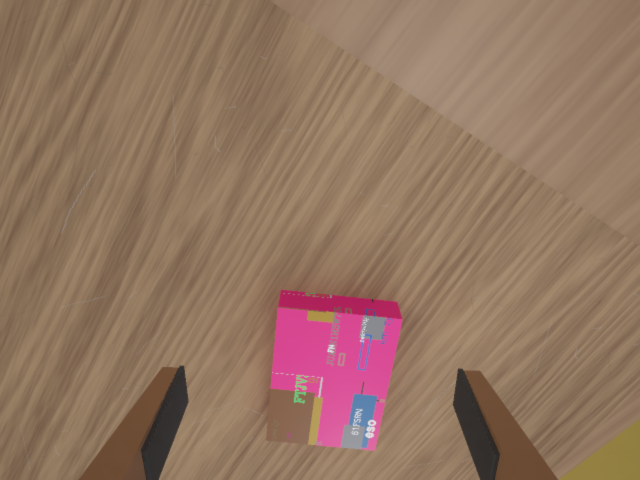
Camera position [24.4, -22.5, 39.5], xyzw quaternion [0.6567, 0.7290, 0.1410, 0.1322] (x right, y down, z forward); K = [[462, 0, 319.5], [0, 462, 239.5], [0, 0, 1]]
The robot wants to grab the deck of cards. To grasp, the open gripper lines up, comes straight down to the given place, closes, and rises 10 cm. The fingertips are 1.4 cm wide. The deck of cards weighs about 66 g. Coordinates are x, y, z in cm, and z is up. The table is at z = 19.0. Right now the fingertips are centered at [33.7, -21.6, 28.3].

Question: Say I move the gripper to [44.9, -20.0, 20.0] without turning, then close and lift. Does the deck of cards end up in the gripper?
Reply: No
